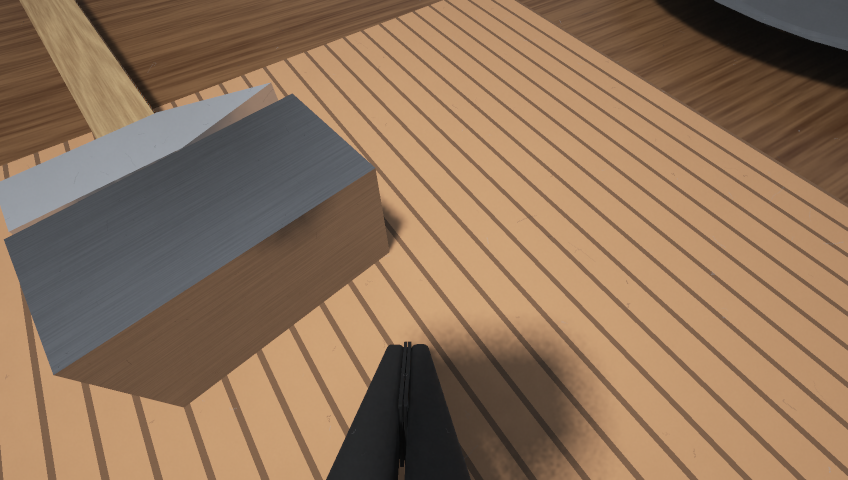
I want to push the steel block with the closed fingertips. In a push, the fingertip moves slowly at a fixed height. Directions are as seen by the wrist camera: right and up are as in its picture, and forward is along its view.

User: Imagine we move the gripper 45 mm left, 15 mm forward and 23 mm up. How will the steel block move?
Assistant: It slides along with almost no turn.

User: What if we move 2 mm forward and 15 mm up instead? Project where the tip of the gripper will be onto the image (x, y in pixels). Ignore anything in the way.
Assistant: [408, 318]

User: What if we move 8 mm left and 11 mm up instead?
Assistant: [383, 329]
